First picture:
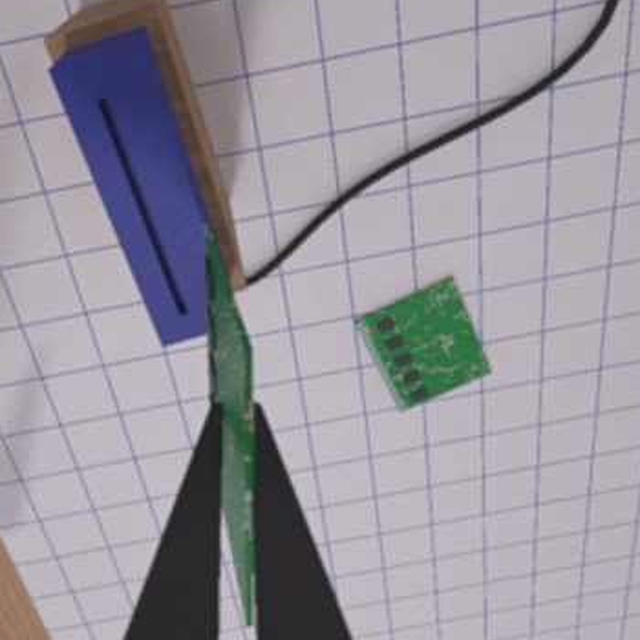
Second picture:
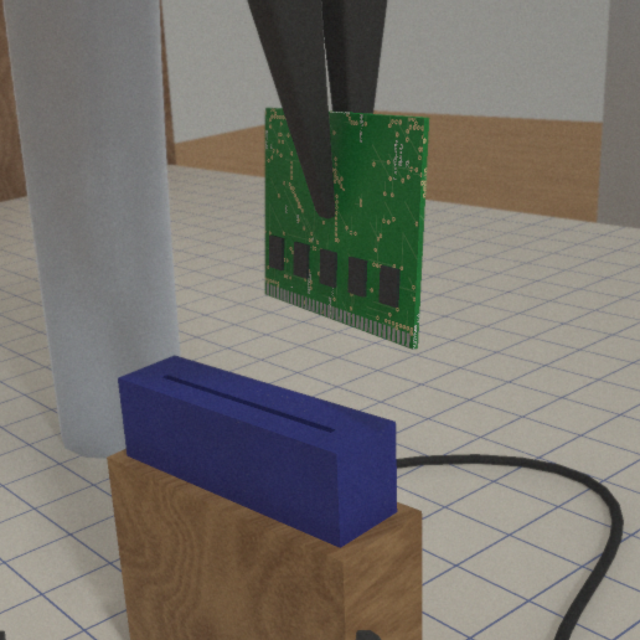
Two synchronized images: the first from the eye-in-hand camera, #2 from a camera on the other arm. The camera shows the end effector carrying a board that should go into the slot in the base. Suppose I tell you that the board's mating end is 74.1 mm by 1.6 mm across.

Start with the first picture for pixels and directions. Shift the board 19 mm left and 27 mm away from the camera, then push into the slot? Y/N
No. That move goes the wrong way. Swing the board's rear end 5.0° left, pivoting on its leading end. Roll it 15.5° counterclockwise, as seen from its rear end. Move the board 19 mm left and 27 mm toward the camera. Then push it straight in.
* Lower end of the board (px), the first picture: [209, 344]
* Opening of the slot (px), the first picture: [146, 215]
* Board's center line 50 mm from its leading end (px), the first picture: [241, 473]
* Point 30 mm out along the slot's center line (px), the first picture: [141, 260]
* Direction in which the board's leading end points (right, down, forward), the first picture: [-0.15, -0.40, 0.90]
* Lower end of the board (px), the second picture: [333, 319]
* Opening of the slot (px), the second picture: [241, 400]
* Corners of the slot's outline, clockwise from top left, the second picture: [161, 376], [167, 374], [335, 428], [329, 431]
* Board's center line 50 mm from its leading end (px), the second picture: [337, 143]
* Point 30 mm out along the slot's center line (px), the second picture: [234, 311]
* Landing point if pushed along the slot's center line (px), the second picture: [336, 414]
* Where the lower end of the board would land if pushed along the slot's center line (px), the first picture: [205, 290]

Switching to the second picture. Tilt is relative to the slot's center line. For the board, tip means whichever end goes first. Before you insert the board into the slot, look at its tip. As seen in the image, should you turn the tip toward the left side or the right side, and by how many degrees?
The right side, 3.5 degrees

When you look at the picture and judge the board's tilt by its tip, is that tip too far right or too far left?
The tip is too far left.
